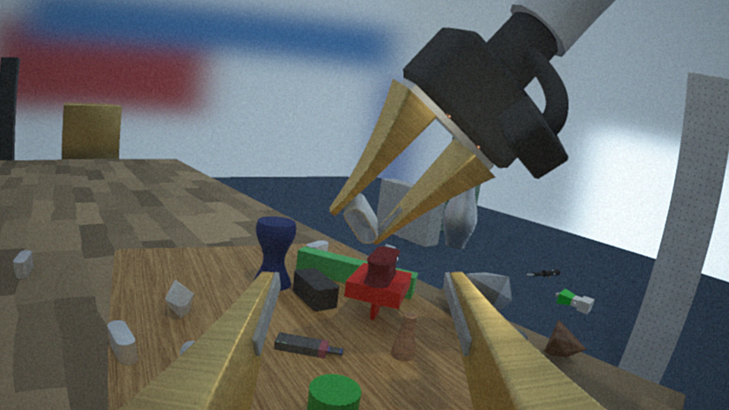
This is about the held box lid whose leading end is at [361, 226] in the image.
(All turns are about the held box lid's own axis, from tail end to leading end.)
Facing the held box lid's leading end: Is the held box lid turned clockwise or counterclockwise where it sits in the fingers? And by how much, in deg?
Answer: 21° clockwise

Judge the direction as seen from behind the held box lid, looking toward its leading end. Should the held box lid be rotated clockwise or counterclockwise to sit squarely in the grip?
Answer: clockwise

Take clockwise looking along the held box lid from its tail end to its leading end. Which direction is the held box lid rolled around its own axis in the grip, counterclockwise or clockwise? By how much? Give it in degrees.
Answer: 21° counterclockwise
